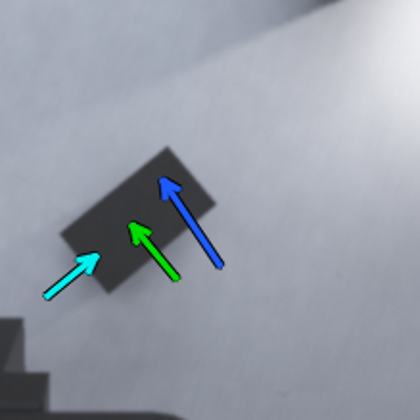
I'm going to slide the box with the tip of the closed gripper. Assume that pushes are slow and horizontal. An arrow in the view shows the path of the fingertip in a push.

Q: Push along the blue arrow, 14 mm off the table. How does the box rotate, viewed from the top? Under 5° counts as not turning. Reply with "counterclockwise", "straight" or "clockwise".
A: counterclockwise

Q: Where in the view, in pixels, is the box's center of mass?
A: (134, 223)

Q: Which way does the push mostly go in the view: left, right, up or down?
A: up

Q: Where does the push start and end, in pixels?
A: From (220, 265) to (163, 180)
